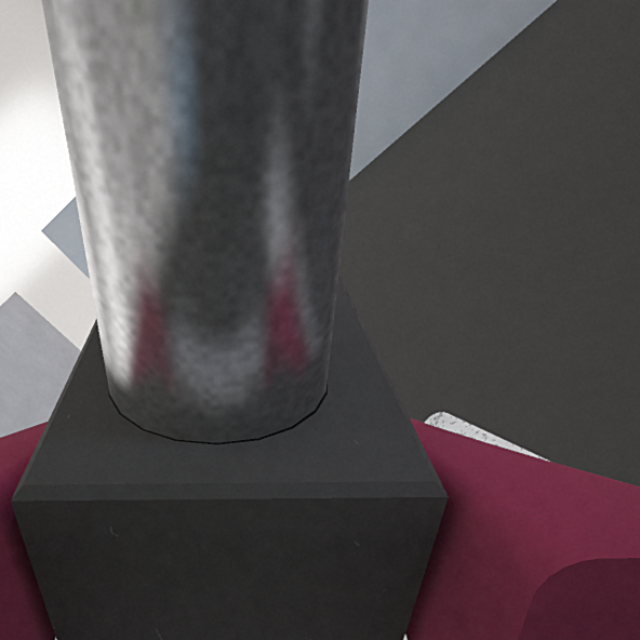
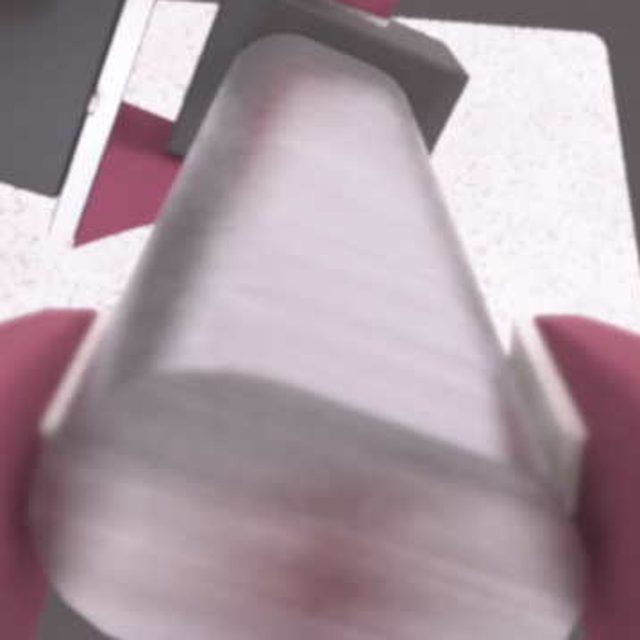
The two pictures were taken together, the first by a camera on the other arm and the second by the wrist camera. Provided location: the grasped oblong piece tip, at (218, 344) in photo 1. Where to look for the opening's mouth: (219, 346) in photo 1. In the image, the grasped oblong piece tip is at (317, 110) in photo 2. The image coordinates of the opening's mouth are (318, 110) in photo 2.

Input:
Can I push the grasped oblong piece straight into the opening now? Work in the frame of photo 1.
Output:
Yes. It's lined up and straight, so slide it straight in.
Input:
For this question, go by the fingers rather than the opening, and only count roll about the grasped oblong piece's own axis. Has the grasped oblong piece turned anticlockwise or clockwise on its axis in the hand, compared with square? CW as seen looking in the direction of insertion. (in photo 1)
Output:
Clockwise
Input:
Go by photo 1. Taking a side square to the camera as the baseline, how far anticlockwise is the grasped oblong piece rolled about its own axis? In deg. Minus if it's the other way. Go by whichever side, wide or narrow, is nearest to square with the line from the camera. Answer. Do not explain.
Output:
-1
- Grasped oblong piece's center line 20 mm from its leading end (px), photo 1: (214, 186)
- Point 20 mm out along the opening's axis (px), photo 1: (216, 189)
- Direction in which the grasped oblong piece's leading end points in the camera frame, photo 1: [0.01, 0.83, 0.56]
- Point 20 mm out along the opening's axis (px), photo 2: (319, 137)
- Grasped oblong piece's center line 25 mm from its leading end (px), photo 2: (317, 143)
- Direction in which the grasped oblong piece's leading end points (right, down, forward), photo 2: [0.01, -0.40, 0.92]
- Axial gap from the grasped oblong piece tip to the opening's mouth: 0.4 mm
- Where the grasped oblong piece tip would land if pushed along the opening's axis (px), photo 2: (317, 109)
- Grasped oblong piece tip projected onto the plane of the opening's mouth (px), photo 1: (218, 347)
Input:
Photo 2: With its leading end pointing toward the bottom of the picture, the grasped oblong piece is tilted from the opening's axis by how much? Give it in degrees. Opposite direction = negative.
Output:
1
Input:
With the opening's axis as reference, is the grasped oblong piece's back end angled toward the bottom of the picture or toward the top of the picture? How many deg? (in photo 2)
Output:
Up, 1°
